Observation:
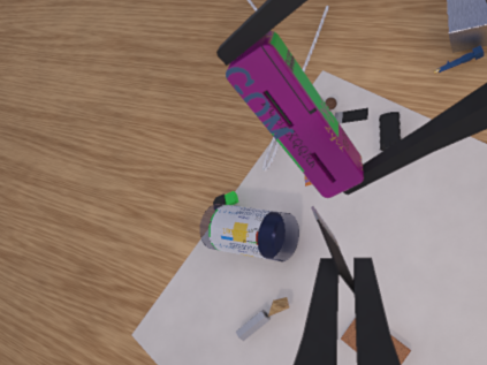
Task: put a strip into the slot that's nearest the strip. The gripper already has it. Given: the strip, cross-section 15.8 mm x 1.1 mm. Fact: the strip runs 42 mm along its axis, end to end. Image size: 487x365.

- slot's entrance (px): (323, 168)
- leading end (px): (322, 221)
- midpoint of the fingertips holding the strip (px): (346, 264)
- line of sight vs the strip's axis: 31°
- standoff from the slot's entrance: 30.2 mm
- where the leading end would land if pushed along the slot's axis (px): (324, 175)
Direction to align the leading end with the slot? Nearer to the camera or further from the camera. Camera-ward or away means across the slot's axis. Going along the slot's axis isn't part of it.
nearer
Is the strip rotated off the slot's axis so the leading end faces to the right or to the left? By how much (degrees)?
13° left
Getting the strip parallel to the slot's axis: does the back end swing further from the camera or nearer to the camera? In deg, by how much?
12° further
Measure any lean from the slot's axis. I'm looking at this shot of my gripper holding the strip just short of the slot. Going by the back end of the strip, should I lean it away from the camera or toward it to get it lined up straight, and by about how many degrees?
Away from the camera, 12°
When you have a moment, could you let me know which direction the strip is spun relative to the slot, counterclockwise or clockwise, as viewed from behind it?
Clockwise
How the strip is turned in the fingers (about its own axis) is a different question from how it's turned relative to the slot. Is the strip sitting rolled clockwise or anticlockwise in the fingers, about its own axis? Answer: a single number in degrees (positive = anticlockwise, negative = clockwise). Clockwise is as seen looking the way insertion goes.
29
